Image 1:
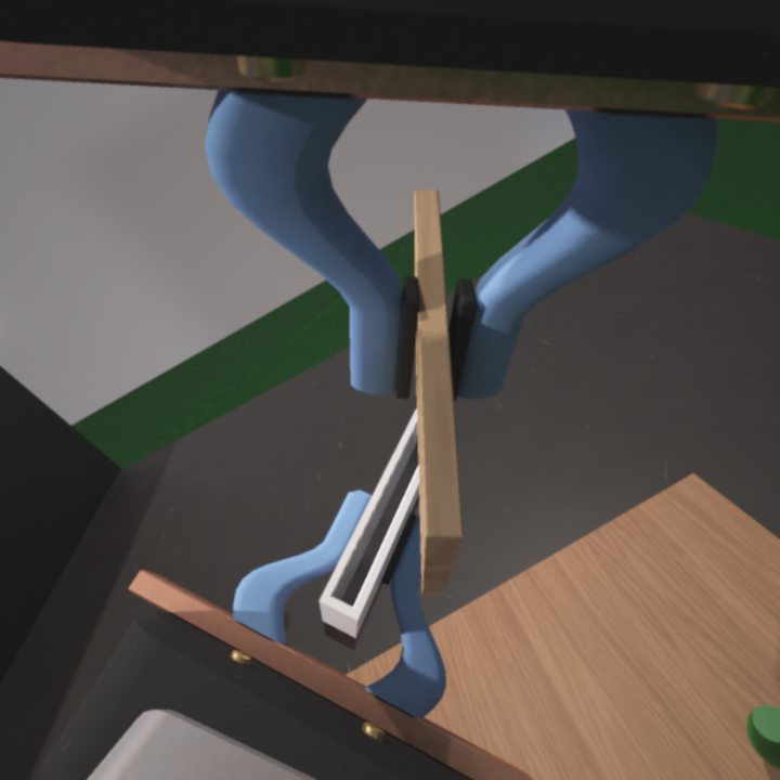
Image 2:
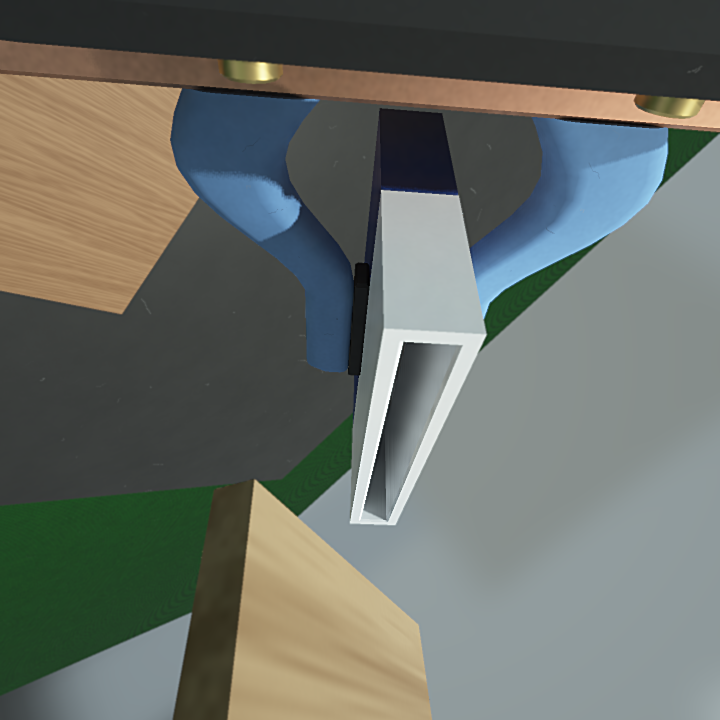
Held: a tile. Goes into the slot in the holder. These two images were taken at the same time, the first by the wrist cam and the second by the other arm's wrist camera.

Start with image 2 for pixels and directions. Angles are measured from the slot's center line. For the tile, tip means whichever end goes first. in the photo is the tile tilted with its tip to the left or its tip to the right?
left

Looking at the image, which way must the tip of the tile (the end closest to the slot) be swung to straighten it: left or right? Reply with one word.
right

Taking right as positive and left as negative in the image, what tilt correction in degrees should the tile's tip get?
5°

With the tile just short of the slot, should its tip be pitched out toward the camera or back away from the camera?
Out toward the camera

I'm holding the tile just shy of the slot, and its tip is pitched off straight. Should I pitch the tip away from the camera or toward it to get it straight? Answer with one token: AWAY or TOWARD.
TOWARD

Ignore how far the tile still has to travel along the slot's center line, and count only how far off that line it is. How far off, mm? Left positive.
6.0 mm

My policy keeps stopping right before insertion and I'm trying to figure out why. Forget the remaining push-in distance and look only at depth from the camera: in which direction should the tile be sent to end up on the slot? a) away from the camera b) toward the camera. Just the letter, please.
b

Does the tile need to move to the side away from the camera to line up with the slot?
No
